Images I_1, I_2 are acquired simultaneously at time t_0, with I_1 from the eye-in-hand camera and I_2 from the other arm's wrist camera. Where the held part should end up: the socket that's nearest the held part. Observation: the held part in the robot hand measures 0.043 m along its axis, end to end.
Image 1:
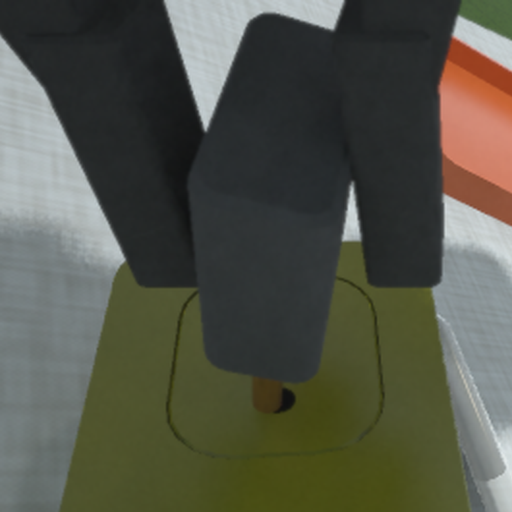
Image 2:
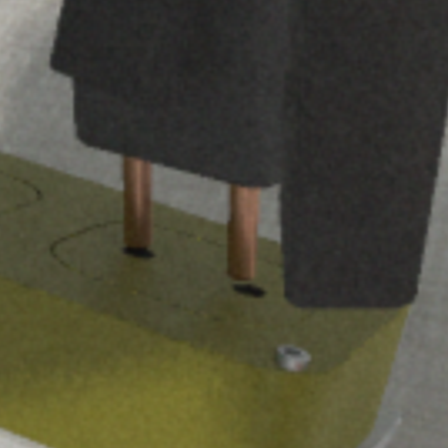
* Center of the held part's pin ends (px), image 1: (277,354)
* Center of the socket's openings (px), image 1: (278,355)
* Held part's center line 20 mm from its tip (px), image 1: (282,262)
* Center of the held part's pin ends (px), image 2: (188,260)
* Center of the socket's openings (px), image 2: (193,271)
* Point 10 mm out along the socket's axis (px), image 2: (205,204)
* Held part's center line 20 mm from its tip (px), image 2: (190,124)
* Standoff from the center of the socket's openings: 1.3 mm
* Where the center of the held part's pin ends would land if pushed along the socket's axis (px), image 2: (186,268)
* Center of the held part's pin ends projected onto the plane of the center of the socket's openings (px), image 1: (278,360)

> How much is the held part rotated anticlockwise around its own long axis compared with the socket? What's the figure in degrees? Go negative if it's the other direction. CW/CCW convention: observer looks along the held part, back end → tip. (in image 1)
-9

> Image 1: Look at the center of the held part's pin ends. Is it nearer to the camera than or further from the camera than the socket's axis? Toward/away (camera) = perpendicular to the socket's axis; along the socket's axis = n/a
Nearer

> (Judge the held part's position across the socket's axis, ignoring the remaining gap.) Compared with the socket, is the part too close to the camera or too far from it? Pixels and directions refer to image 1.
Too close

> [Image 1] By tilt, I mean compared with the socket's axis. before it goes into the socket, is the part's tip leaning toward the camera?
no

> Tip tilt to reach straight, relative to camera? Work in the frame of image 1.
8° toward the camera.

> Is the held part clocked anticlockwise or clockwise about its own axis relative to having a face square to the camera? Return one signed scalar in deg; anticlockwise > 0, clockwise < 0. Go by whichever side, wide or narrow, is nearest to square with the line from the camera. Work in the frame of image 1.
-7

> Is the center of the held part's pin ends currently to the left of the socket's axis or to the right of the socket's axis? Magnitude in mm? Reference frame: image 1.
0.2 mm left

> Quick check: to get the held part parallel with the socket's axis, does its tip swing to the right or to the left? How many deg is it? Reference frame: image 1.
8° right

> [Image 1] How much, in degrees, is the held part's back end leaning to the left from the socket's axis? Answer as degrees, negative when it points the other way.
-8
